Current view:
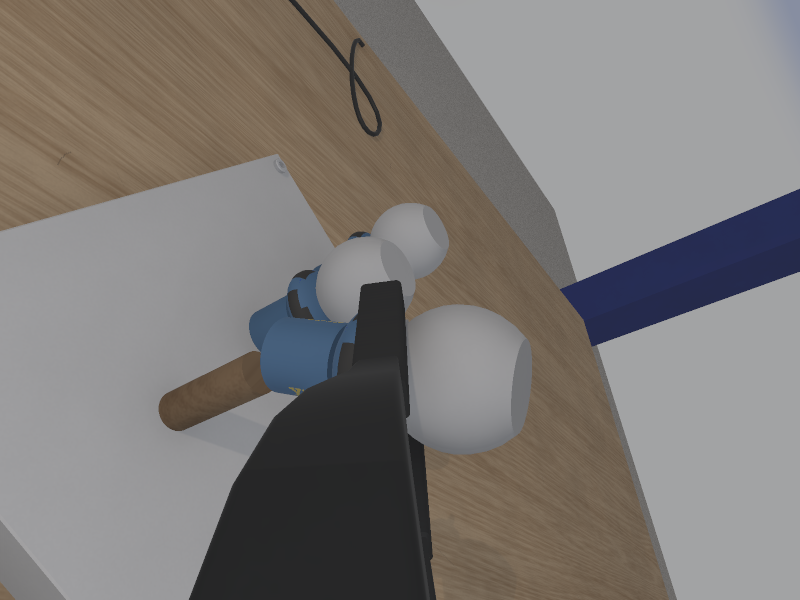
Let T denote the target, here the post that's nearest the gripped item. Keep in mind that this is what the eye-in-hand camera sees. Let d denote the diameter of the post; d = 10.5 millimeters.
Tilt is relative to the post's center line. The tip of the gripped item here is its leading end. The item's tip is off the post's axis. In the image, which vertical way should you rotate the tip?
Down

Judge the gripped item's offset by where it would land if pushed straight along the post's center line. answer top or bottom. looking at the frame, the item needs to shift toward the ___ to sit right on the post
bottom

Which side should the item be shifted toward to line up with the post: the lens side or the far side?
the far side
